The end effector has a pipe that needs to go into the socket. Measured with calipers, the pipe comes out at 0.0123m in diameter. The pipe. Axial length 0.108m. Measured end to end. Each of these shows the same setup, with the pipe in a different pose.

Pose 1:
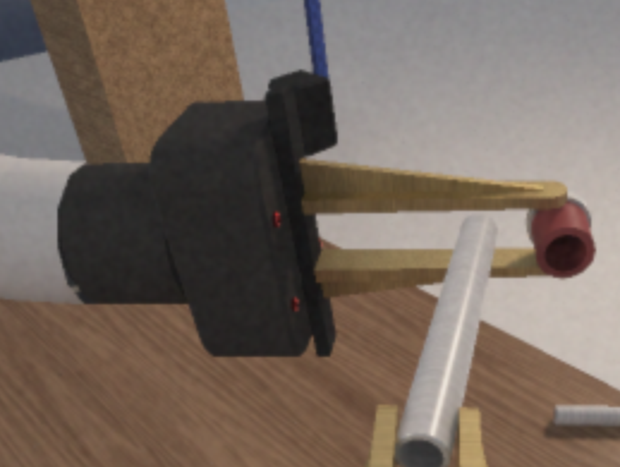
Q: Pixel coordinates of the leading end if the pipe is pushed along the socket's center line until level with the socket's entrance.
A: (478, 226)
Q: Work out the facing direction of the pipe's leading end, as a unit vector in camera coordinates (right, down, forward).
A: [0.17, -0.59, 0.79]

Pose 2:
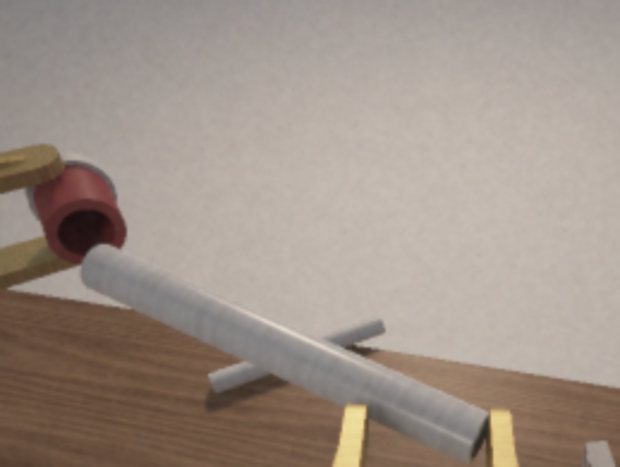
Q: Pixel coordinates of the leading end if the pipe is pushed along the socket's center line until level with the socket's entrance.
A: (88, 239)
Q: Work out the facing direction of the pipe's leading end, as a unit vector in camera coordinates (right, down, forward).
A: [-0.89, -0.39, 0.26]

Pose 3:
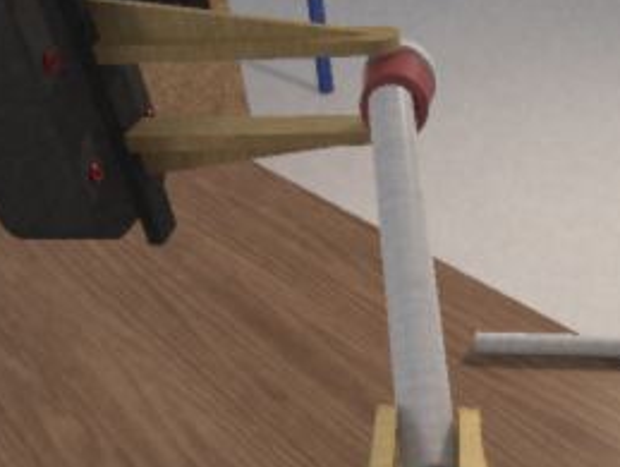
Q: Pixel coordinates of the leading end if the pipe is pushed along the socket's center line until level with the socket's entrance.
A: (392, 94)
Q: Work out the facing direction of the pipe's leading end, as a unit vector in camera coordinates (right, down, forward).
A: [-0.10, -0.90, 0.43]

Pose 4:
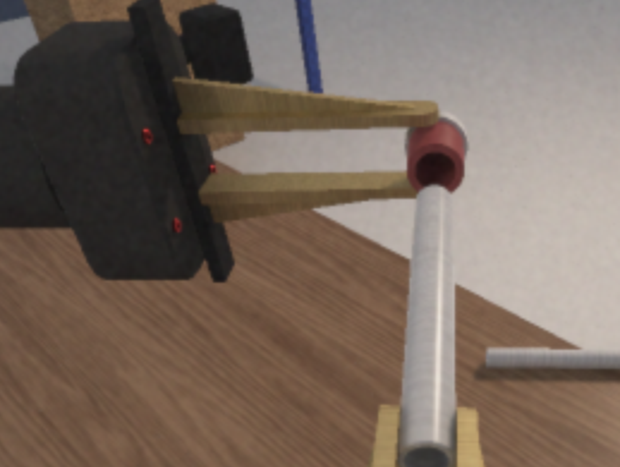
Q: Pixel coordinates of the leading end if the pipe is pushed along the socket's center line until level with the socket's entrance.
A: (435, 171)
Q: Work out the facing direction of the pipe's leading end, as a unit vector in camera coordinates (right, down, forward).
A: [0.02, -0.67, 0.74]

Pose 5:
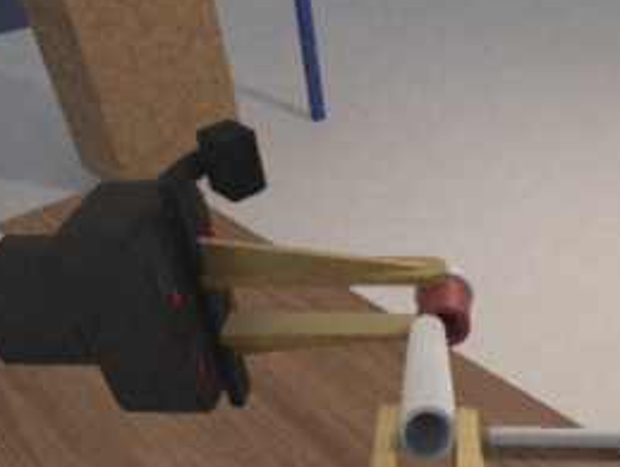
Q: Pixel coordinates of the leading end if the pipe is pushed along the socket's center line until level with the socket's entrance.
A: (428, 314)
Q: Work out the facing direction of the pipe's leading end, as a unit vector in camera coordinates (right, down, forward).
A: [0.00, -0.25, 0.97]

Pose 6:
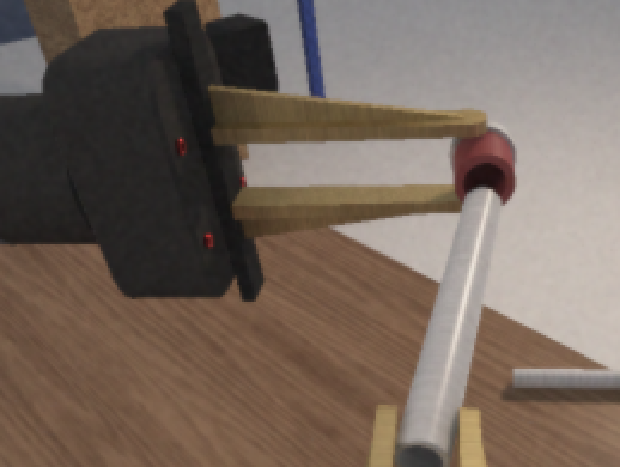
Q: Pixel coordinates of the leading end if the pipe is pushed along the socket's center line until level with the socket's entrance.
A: (481, 193)
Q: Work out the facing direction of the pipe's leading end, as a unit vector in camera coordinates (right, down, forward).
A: [0.18, -0.66, 0.73]

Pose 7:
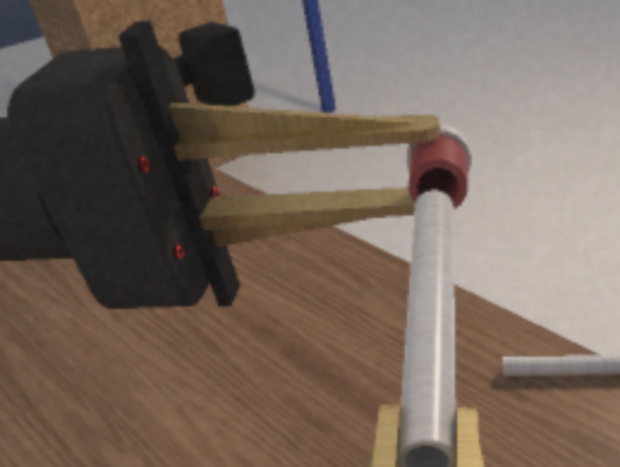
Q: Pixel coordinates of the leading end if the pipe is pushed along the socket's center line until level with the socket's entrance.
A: (434, 190)
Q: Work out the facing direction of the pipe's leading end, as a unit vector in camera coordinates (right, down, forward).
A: [0.02, -0.66, 0.75]

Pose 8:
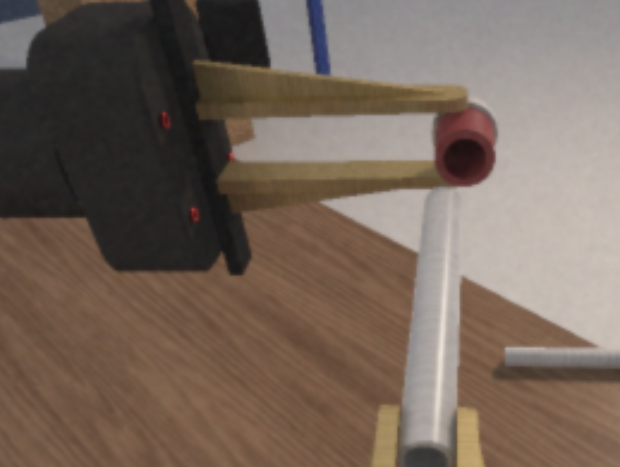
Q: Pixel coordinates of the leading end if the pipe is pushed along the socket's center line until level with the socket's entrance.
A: (444, 182)
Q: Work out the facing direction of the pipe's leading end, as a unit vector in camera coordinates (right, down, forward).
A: [0.05, -0.67, 0.74]
